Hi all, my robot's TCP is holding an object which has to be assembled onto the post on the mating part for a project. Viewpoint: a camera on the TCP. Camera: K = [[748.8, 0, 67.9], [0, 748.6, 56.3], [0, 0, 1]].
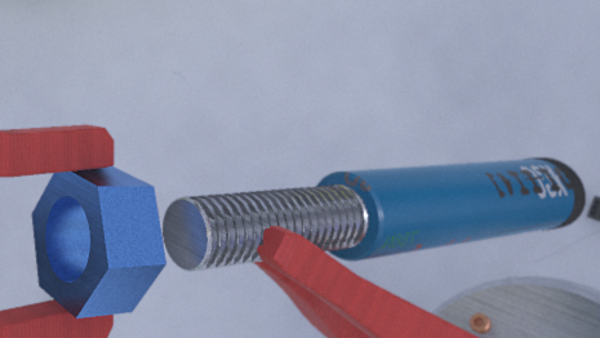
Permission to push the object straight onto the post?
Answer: Not yet. Tilt the object's rear end 3 degrees toward the bottom of the picture, pivoting on its leading end. Move the object 0.7 mm toward the bottom of the picture and 1.6 mm nearer to the camera. Then guide it straight on.
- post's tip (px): x=184, y=234
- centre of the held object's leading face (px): x=123, y=236
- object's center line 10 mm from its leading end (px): x=67, y=238
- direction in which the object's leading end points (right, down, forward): [0.85, 0.09, 0.52]
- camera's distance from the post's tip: 12.4 cm
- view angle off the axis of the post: 50 degrees
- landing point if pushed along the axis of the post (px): x=177, y=230
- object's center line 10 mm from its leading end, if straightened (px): x=67, y=242
